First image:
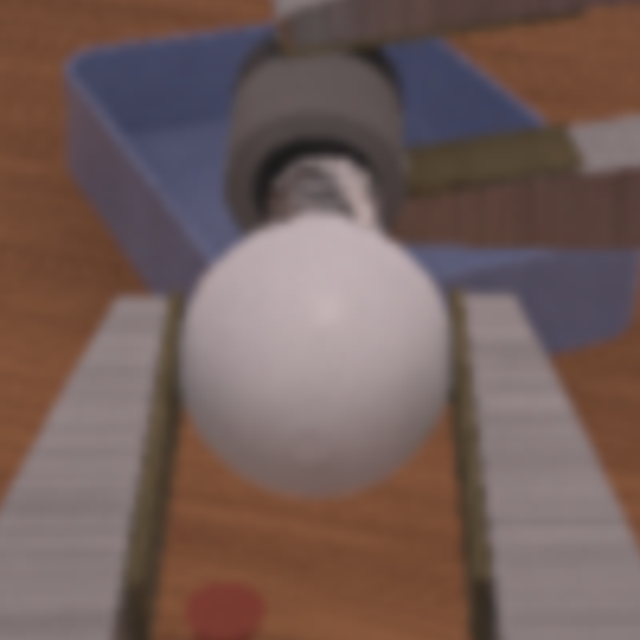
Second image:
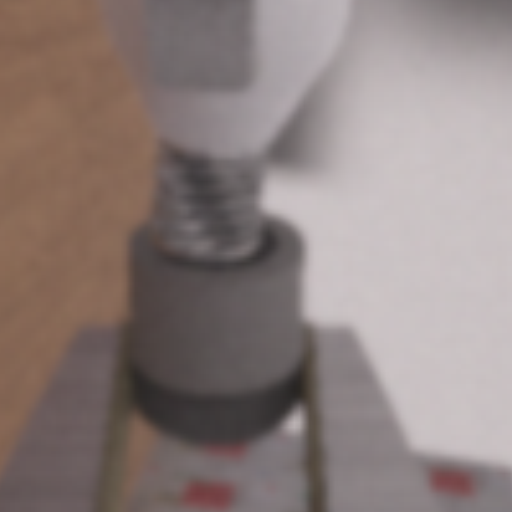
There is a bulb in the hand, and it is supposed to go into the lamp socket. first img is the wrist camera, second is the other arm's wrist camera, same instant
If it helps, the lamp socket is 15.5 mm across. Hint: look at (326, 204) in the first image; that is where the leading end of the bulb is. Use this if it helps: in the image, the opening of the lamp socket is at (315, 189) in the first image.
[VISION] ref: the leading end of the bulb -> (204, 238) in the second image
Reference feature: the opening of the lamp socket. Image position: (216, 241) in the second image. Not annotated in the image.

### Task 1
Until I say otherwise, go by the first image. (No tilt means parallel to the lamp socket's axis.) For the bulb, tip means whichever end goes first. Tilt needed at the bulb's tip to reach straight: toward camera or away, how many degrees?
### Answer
Toward, 4.6°

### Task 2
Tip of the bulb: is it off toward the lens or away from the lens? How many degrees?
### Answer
Away from the lens, 4.6°

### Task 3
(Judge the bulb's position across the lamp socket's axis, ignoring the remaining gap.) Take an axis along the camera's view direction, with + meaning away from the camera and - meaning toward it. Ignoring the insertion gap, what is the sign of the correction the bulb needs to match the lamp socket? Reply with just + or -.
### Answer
-

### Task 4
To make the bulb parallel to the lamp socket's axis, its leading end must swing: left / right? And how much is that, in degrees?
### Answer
1.3 degrees left
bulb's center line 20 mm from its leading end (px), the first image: (320, 297)
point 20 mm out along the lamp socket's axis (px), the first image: (311, 293)
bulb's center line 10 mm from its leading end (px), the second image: (210, 162)
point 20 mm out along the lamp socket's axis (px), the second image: (216, 88)
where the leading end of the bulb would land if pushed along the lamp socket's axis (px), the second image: (204, 246)
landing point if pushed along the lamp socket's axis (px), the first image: (326, 199)
